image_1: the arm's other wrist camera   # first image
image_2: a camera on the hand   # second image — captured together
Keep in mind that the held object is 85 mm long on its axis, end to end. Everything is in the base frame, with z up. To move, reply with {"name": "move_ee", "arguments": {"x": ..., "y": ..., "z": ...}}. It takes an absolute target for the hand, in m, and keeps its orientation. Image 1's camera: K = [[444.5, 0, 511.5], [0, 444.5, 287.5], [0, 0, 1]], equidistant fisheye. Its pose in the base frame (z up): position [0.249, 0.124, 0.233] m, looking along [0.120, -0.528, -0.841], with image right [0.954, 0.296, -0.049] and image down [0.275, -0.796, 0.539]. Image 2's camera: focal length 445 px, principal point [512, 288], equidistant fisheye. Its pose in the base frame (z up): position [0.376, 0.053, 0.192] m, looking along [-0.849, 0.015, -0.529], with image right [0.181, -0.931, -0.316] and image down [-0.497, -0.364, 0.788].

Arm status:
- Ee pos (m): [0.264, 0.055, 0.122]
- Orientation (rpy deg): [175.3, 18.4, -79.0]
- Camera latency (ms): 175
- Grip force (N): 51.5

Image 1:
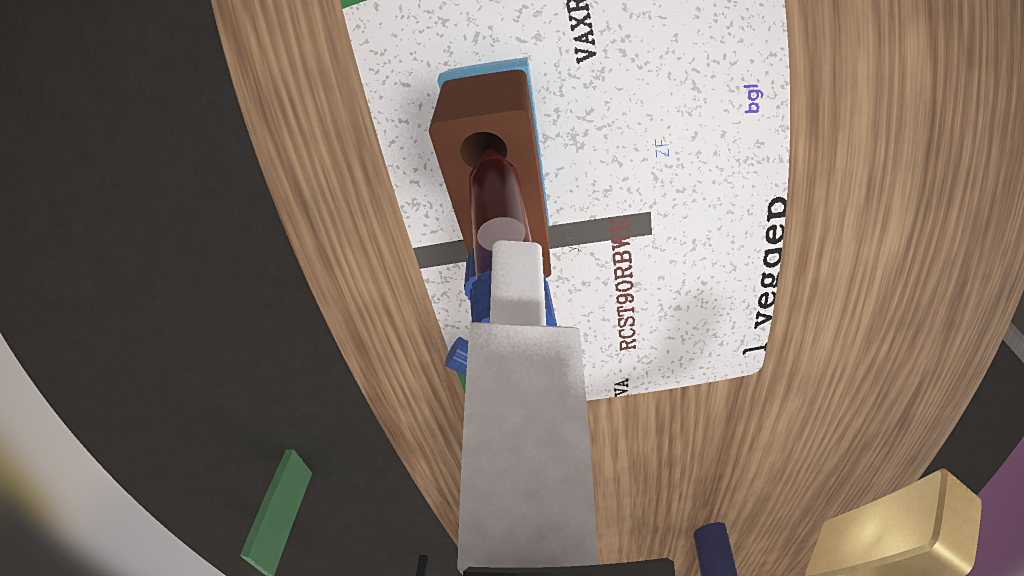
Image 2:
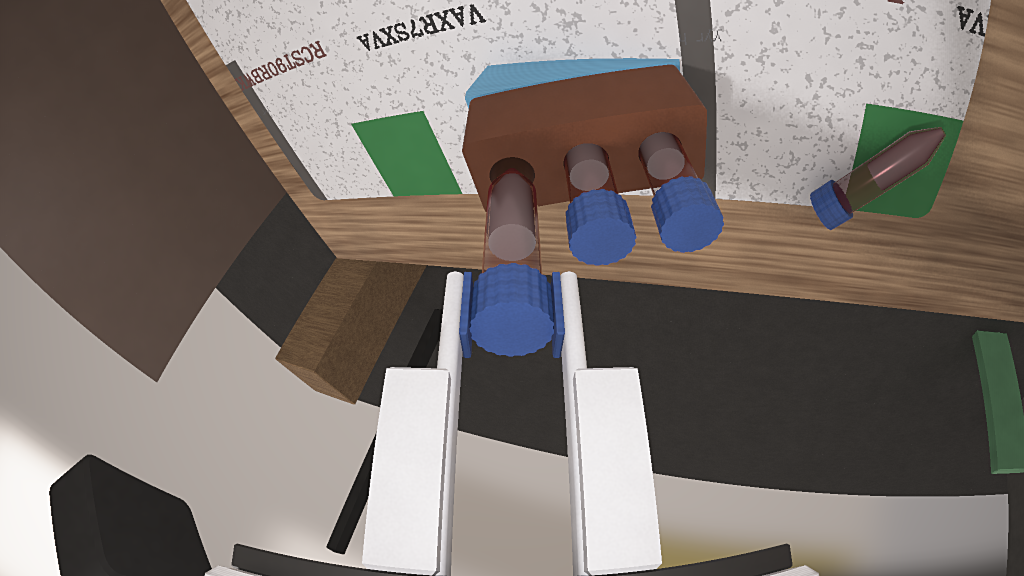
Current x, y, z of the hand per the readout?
[0.264, 0.055, 0.122]
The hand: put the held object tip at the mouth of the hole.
{"name": "move_ee", "arguments": {"x": 0.261, "y": 0.055, "z": 0.121}}
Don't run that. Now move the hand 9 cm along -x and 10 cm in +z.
{"name": "move_ee", "arguments": {"x": 0.174, "y": 0.055, "z": 0.222}}
